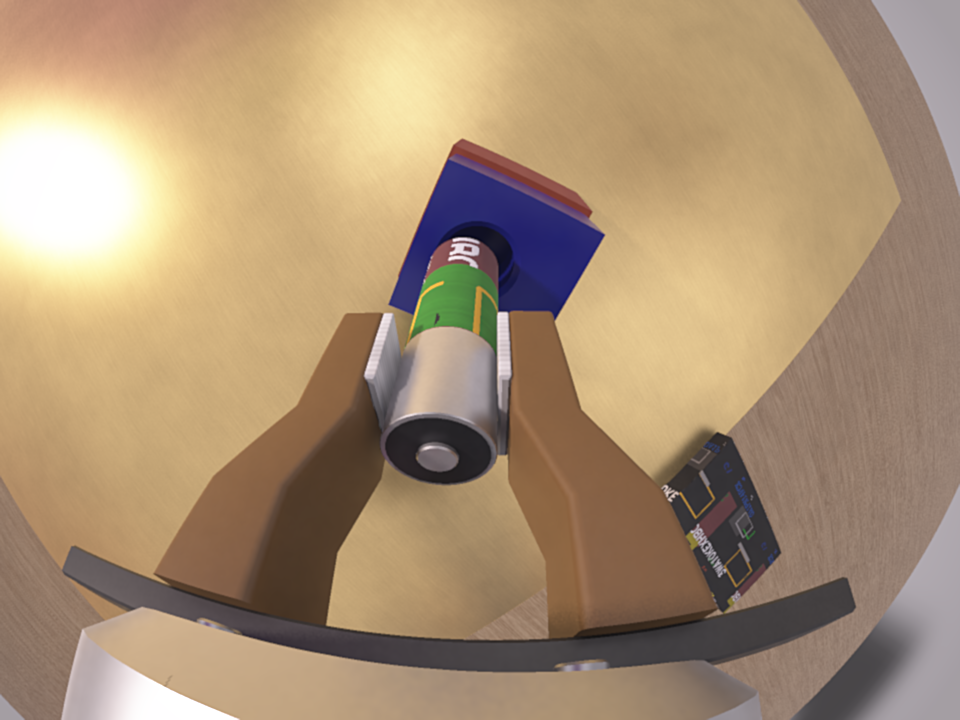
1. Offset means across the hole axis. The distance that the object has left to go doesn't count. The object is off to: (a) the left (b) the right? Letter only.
a
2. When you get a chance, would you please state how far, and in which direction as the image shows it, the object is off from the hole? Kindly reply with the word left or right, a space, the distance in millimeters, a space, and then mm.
left 3.8 mm
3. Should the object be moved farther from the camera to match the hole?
No
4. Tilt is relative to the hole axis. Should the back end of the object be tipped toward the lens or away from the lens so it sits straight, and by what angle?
Toward the lens, 8°
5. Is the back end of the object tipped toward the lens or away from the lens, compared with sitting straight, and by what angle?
Away from the lens, 8°
